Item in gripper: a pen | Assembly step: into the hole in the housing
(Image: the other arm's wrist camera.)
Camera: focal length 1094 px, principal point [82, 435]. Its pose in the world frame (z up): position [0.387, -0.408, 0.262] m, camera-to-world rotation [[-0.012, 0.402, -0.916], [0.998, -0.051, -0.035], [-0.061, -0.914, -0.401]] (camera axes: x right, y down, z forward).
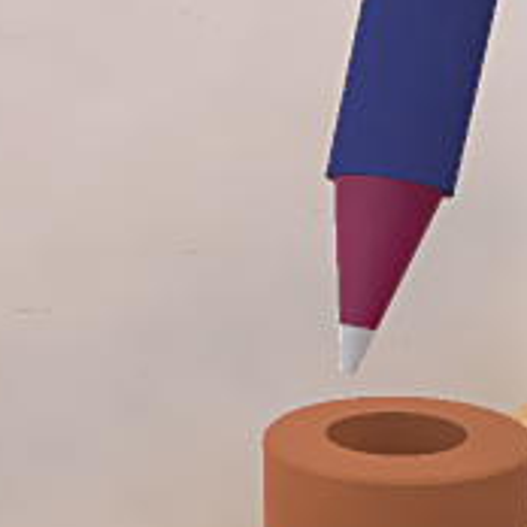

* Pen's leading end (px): [347, 373]
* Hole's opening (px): [395, 432]
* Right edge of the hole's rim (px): [467, 434]
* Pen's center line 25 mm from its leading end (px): [411, 80]
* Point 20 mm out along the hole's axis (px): [401, 209]
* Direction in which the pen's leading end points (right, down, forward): [-0.18, 0.97, 0.13]
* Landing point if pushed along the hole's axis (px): [347, 445]
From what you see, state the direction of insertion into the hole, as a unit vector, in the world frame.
[0.09, 0.01, -1.00]
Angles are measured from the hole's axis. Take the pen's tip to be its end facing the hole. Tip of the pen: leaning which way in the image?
Left
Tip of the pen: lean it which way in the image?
Right
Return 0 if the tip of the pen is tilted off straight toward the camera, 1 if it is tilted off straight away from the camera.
0
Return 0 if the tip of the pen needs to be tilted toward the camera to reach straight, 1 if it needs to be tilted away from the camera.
1
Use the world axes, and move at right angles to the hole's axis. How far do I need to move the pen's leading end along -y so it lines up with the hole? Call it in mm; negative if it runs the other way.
-4.9
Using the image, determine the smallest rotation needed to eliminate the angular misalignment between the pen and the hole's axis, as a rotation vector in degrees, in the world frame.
[14, 11, 1]
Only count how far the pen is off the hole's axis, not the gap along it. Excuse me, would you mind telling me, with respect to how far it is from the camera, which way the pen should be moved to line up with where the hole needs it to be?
Farther from the camera
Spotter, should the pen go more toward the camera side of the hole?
No
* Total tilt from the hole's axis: 18 degrees
